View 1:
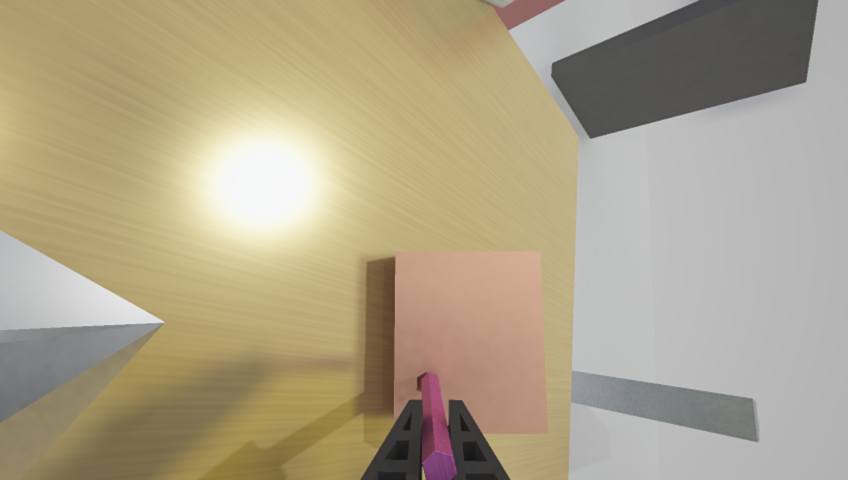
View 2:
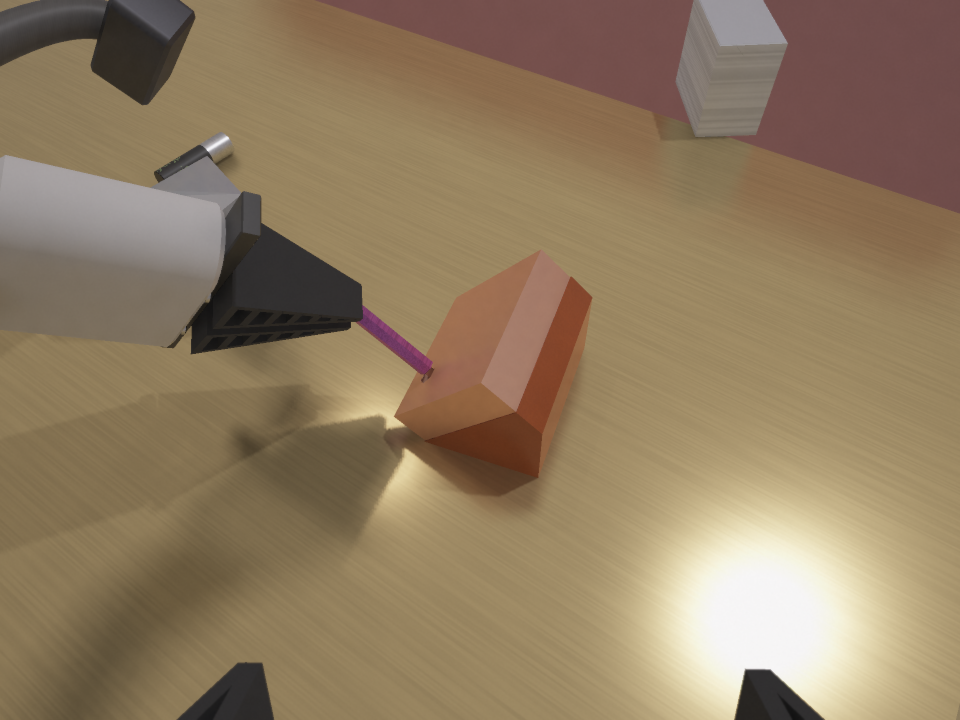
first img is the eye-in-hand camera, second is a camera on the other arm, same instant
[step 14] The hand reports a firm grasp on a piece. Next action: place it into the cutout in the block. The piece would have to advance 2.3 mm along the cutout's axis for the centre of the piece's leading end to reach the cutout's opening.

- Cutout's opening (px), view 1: [425, 383]
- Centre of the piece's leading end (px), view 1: [430, 381]
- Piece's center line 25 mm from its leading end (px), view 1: [432, 401]
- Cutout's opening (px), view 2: [427, 375]
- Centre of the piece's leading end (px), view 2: [427, 368]
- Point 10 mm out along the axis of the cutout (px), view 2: [410, 361]
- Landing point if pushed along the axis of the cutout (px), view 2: [431, 371]
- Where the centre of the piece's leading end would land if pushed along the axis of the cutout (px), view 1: [430, 380]

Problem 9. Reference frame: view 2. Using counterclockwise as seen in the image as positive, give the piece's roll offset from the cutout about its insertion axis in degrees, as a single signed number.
13

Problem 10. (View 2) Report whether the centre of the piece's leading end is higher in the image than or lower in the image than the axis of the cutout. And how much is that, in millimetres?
2.2 mm higher

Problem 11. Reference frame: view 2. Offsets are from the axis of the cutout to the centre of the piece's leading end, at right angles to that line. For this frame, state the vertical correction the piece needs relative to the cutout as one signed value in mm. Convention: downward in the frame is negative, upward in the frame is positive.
-2.2 mm

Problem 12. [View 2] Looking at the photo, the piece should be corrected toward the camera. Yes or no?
No

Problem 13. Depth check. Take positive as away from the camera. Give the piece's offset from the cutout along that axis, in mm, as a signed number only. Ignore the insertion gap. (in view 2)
-1.0

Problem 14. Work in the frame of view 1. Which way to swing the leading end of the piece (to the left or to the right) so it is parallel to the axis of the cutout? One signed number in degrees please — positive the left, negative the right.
0

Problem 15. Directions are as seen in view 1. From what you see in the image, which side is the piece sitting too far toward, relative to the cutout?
The right

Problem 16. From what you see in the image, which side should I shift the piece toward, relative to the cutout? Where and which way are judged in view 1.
The left
